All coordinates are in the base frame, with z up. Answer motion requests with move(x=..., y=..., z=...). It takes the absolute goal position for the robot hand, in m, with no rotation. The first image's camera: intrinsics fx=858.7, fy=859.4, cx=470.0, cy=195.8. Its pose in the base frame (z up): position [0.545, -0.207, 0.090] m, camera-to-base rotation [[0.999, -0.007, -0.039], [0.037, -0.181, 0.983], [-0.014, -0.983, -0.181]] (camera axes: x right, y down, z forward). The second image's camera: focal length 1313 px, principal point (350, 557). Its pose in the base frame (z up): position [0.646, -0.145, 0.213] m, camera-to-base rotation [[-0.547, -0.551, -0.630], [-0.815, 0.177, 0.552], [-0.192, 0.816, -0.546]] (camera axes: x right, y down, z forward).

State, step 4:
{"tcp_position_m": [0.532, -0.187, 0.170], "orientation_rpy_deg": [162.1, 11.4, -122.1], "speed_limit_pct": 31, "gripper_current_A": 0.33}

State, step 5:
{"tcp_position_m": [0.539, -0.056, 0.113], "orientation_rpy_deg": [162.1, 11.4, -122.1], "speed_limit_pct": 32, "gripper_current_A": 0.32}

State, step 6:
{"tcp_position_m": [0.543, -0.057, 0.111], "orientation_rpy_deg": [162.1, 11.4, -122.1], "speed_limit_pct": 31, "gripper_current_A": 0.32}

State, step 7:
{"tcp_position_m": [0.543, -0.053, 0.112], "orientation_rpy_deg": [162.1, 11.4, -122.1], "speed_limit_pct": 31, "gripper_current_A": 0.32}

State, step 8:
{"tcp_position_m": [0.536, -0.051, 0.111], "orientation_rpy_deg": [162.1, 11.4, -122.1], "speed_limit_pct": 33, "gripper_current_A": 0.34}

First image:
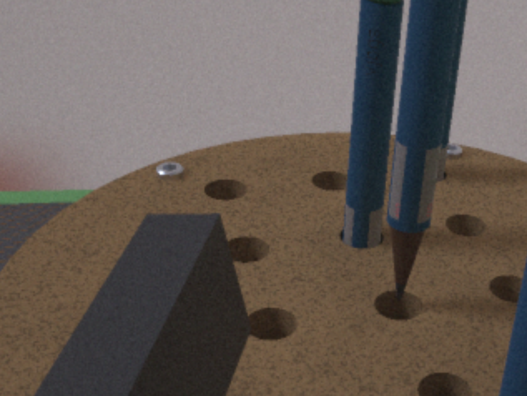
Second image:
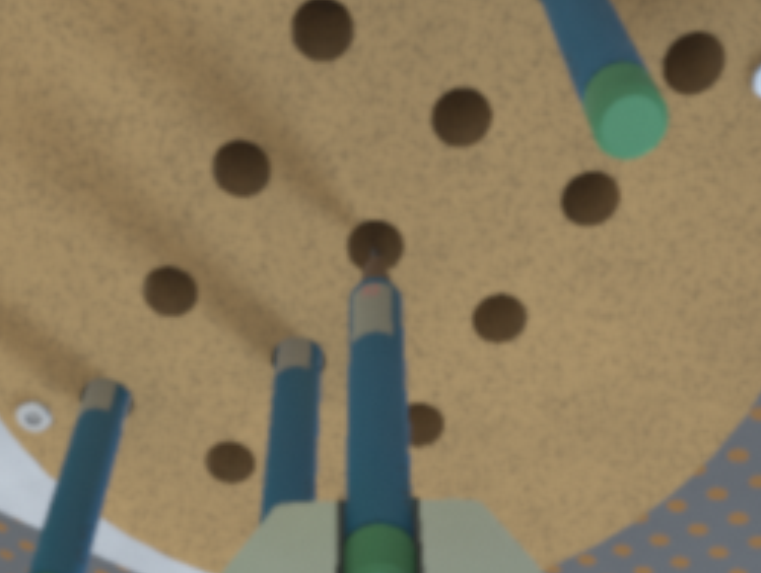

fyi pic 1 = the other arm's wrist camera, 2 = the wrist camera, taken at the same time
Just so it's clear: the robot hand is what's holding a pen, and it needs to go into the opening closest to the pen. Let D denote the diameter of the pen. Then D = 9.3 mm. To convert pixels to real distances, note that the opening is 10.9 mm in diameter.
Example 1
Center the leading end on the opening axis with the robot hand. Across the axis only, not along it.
move(x=0.536, y=-0.051, z=0.111)
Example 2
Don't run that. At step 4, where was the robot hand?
[0.532, -0.187, 0.170]
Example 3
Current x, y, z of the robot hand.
[0.536, -0.051, 0.111]
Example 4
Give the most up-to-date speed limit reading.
33%
